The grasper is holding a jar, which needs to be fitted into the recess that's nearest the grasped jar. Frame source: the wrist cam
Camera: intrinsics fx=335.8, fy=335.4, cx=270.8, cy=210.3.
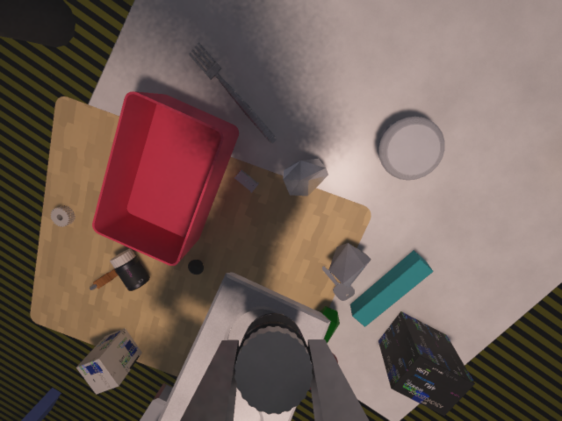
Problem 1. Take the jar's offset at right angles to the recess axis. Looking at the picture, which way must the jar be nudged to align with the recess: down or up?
Down

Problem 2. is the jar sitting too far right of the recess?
yes

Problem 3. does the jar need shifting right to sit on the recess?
no

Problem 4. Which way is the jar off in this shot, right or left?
It's off to the right.
